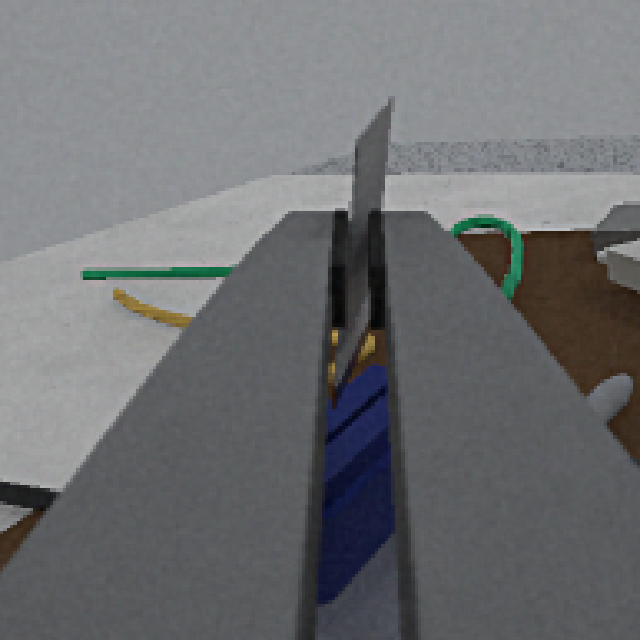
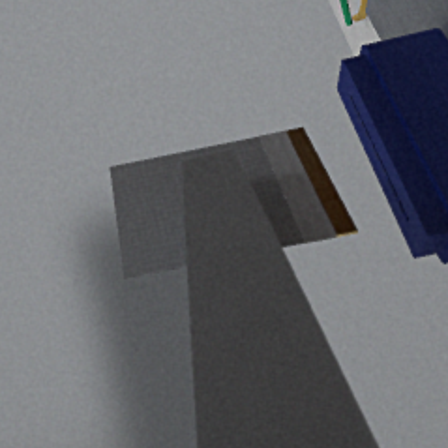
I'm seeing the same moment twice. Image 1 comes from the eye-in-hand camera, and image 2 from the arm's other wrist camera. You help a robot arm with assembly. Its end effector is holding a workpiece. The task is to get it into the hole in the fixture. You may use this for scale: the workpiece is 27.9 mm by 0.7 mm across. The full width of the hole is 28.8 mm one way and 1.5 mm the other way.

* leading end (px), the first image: (351, 367)
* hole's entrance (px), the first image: (351, 417)
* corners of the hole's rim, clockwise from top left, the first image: (304, 453), (386, 383), (393, 385), (312, 456)
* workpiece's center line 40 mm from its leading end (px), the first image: (374, 137)
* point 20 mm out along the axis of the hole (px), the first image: (356, 310)
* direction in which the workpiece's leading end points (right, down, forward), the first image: [-0.08, 0.94, 0.33]
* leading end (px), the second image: (328, 175)
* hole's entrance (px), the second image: (375, 152)
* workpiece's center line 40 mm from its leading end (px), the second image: (133, 214)
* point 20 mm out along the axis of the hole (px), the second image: (279, 174)
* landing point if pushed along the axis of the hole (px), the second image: (382, 163)
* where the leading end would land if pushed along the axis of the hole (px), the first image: (349, 426)

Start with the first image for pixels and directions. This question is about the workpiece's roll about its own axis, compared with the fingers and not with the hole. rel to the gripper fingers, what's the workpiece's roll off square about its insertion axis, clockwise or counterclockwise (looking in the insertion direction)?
clockwise

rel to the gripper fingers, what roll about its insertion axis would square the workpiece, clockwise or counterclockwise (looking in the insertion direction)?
counterclockwise

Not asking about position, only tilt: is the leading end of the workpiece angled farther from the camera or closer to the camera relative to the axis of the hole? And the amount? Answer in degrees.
farther, 2 degrees

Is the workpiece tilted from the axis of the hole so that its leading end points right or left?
left

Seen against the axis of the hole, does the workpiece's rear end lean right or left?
right

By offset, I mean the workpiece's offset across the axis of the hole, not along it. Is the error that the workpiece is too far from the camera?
No

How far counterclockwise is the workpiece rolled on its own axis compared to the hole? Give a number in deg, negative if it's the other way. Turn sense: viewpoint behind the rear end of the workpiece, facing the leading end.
17

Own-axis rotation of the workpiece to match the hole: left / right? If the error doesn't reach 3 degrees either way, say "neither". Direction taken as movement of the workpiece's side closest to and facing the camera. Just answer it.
left
